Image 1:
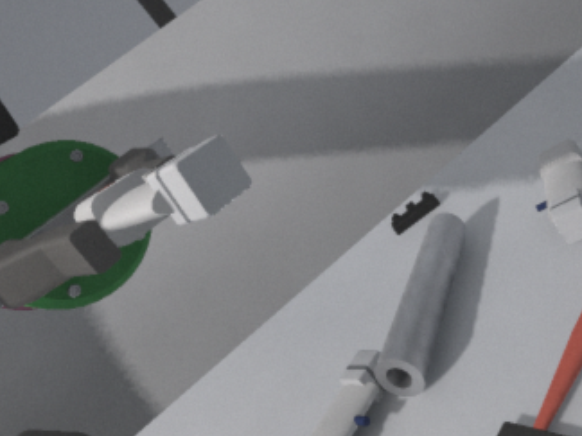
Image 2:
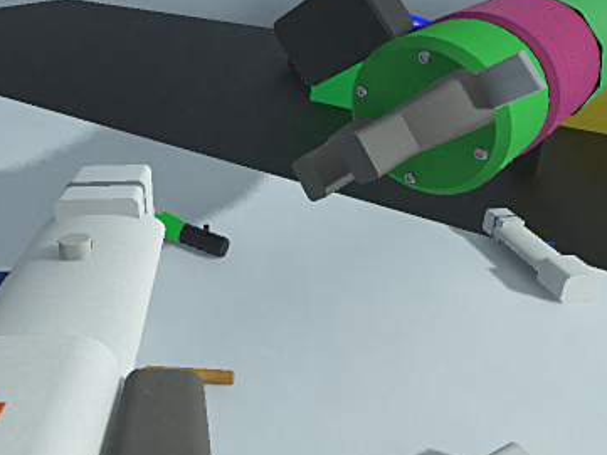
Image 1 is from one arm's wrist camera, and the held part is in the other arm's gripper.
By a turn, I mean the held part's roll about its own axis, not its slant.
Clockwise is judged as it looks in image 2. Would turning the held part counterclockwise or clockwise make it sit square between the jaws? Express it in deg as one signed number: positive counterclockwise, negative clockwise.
-5
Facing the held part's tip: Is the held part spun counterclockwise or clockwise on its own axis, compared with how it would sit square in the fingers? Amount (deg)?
clockwise, 5 degrees
